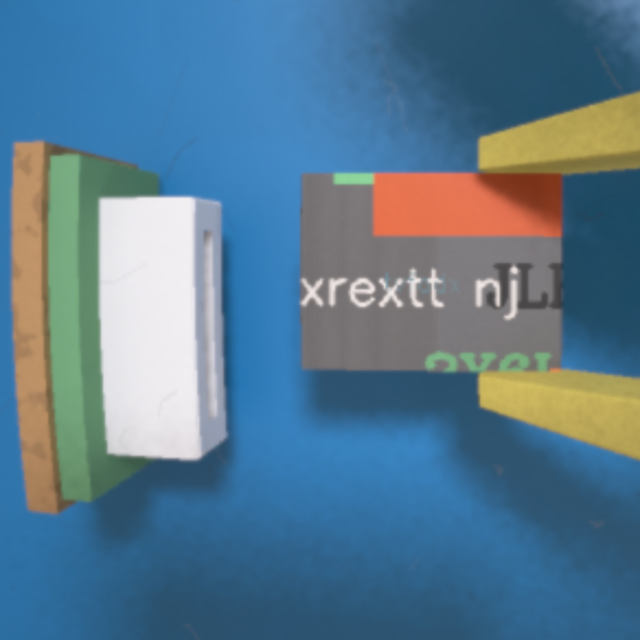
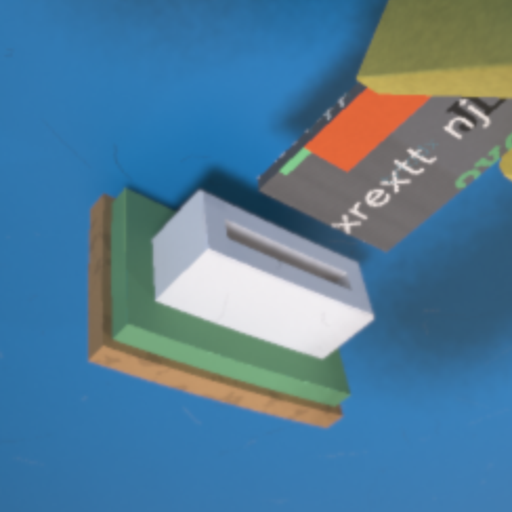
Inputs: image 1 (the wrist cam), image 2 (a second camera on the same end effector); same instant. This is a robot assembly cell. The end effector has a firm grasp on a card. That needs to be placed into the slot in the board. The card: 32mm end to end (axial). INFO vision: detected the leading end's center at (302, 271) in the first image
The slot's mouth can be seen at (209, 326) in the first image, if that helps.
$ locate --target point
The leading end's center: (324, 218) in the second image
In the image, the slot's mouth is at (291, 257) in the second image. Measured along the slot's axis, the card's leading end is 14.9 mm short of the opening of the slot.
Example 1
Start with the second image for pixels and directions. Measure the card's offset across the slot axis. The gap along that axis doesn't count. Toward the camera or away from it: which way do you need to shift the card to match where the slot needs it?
Away

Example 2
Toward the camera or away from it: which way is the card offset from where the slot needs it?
Toward

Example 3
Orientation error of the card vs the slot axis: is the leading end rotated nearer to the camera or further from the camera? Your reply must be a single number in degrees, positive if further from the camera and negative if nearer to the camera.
+1
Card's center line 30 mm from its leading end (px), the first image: (545, 272)
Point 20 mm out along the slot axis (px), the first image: (352, 327)
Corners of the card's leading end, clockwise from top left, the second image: (256, 179), (382, 242), (385, 252), (258, 191)
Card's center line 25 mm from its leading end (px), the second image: (455, 103)
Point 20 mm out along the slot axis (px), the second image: (376, 180)
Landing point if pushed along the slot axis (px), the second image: (259, 278)
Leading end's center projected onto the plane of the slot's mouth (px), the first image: (190, 270)

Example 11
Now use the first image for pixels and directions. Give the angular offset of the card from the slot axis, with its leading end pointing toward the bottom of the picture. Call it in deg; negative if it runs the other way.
0
